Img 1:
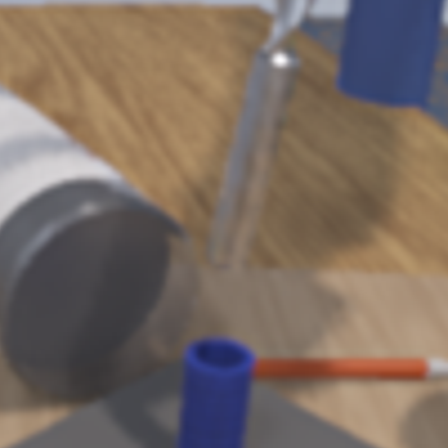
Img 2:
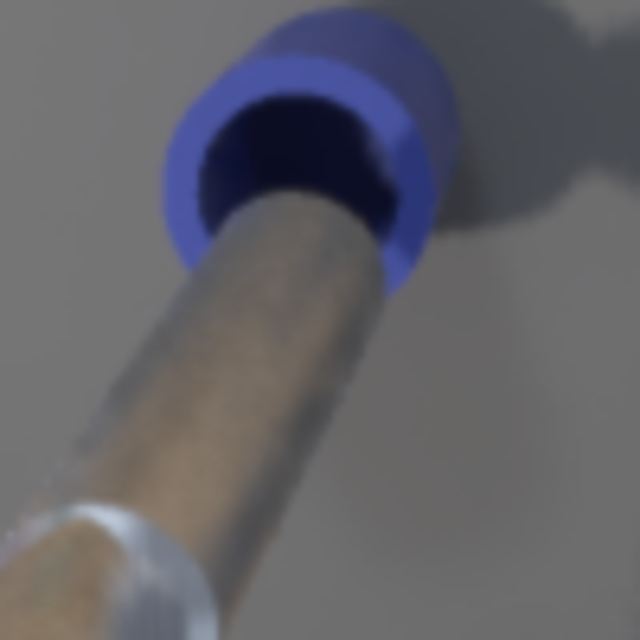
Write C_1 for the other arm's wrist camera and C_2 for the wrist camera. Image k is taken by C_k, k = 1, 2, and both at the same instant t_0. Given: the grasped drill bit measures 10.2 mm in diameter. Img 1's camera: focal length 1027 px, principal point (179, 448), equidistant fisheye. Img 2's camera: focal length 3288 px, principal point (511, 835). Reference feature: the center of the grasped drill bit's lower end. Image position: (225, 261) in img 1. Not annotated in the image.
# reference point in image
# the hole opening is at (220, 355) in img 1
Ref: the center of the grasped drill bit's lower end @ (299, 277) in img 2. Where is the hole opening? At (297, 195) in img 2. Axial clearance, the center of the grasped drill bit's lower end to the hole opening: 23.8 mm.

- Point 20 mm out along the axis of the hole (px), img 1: (227, 281)
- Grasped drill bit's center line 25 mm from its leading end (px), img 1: (250, 162)
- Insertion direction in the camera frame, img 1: [-0.07, 0.81, 0.58]
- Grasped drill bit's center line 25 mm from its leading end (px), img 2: (212, 426)
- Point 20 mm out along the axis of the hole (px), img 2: (263, 245)
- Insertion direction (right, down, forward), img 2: [0.03, -0.33, 0.94]
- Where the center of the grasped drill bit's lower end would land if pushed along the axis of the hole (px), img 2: (336, 214)
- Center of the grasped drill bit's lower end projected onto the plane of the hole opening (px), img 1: (216, 349)

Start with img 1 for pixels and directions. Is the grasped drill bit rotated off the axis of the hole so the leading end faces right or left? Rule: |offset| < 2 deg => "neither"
Left

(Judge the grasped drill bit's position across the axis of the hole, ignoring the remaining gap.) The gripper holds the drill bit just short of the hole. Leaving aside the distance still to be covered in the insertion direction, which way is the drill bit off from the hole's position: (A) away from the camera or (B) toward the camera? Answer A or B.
A

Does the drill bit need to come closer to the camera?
Yes.

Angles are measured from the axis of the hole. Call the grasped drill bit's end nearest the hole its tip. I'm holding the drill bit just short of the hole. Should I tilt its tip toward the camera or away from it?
Away from the camera.

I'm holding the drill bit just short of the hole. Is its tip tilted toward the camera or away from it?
Toward the camera.

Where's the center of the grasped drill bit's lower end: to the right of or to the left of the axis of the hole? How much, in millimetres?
1.1 mm left

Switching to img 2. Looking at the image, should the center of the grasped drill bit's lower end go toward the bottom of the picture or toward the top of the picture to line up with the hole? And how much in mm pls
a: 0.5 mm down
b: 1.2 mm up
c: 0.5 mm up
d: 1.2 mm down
b

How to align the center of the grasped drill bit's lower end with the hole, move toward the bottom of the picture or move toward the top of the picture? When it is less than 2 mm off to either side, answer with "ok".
ok

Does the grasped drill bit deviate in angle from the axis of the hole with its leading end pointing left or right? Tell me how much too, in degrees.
5 deg right
